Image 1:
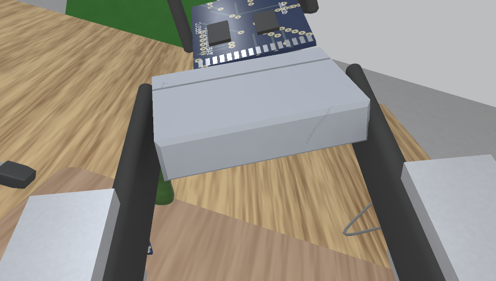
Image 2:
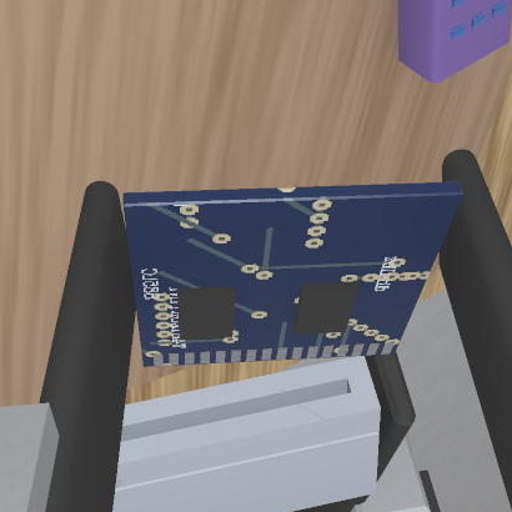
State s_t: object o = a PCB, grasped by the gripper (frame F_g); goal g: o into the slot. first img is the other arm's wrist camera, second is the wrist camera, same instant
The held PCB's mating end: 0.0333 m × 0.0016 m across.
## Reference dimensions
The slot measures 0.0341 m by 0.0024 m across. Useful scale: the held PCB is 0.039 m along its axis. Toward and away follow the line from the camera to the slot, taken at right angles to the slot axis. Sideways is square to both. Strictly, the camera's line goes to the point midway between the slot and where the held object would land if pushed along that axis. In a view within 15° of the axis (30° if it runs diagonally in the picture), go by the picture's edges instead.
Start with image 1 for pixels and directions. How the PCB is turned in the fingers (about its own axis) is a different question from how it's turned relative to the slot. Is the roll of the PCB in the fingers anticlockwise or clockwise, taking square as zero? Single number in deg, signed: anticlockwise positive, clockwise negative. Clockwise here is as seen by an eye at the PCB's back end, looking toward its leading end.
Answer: +1
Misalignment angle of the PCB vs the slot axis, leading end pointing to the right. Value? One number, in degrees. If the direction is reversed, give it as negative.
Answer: -8
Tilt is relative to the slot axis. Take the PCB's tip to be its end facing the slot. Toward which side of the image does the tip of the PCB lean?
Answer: Left
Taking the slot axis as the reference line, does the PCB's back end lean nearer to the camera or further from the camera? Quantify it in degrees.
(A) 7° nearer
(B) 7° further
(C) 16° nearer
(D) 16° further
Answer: A
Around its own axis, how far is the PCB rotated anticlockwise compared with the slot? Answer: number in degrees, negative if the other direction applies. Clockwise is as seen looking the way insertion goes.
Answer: -7
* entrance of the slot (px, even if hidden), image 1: (239, 78)
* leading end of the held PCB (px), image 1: (254, 58)
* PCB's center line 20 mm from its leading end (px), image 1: (246, 23)
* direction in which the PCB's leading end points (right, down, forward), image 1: [0.11, 0.66, -0.74]
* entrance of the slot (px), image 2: (232, 410)
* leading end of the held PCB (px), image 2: (269, 355)
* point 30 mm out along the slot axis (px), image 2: (207, 285)
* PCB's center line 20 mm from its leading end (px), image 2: (281, 283)
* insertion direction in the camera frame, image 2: [0.07, 0.60, 0.80]
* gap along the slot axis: 11.7 mm
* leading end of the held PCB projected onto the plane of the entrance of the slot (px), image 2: (275, 399)
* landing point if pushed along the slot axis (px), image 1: (264, 75)
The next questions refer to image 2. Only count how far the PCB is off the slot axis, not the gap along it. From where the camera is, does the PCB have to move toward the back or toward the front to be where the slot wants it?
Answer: front
